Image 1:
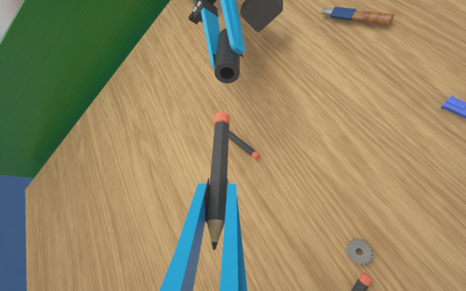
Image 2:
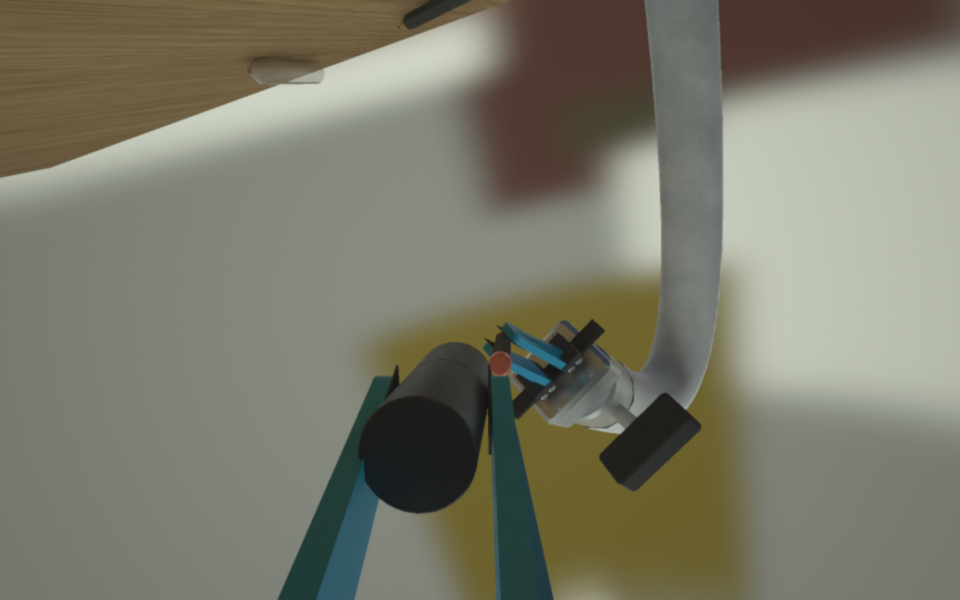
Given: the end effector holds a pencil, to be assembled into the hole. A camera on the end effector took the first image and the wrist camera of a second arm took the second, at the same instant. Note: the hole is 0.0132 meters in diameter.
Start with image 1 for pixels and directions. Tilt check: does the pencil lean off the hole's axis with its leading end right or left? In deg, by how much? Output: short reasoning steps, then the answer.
Leading end at (222, 116)
50 mm back along its center line: (218, 182)
If it were straight, that would be at (218, 182)
The difference has a component of 0.0 px right
At about 1.81 px/mm, that's 0.0 / 1.81 = 0.0 mm
Its back end leans asin(0.0 / 50) = 0° that way
Answer: 0 degrees
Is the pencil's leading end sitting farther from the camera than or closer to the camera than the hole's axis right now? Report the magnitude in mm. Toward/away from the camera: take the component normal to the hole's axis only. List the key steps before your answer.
Image 1: leading end at (222, 116), hole at (227, 73)
Image 2: leading end at (499, 365), hole at (455, 378)
Let g be the gap along the axis, d the offset away from image 1's camera, and s the offset to the right in image 1
s ≈ -1.8 mm
In image 1 it looks 28.2 mm out along the axis: 0.59 g + 0.81 d + 0.01 s = 28.2
In image 2 it looks 15.4 mm across the axis (right is positive): -0.98 d + 0.21 s = 15.4
Solving: g = 69.9 mm, d = -16.1 mm
Answer: Closer, 16.1 mm
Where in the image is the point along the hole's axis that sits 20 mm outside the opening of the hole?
(226, 87)
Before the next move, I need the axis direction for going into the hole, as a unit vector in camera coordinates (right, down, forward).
[0.02, -0.80, 0.60]
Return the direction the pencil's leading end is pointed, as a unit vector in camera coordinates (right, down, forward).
[0.02, -0.80, 0.60]
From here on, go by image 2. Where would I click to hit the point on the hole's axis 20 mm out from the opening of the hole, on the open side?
(462, 364)
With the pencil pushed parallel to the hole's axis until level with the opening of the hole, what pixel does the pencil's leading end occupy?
(492, 414)
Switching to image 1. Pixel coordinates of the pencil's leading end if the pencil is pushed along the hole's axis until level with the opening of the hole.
(225, 57)
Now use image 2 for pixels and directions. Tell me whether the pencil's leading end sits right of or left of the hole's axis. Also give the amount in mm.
Right, 14.3 mm
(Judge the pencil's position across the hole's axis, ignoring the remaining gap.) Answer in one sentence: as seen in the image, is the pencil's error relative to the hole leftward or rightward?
Its error is rightward.
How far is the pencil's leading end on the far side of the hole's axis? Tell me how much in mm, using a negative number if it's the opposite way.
7.7
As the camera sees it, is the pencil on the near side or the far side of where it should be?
the far side
